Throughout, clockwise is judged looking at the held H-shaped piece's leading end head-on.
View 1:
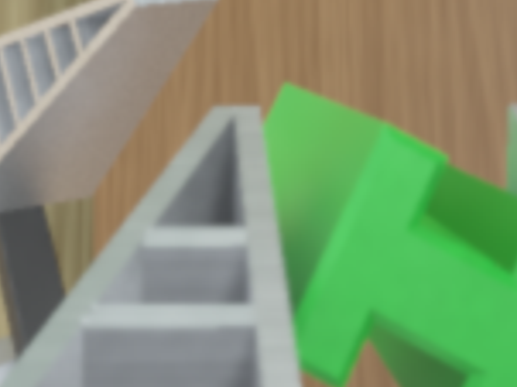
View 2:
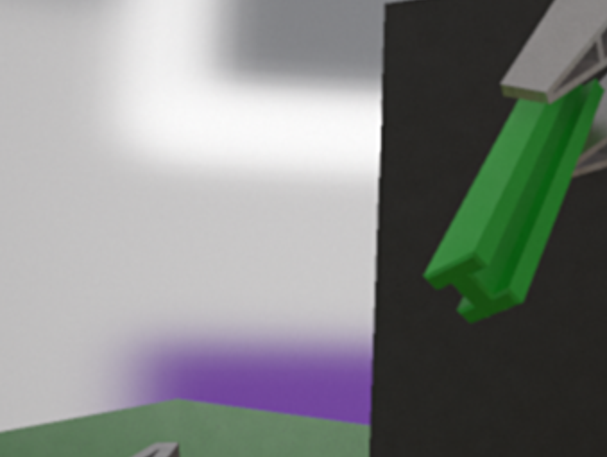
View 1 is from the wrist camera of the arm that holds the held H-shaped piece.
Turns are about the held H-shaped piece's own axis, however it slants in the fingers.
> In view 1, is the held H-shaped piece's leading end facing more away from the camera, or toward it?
Away
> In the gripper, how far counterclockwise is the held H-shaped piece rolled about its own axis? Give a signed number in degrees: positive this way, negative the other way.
+28
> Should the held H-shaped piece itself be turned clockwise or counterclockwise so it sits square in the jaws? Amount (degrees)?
Clockwise, 28°
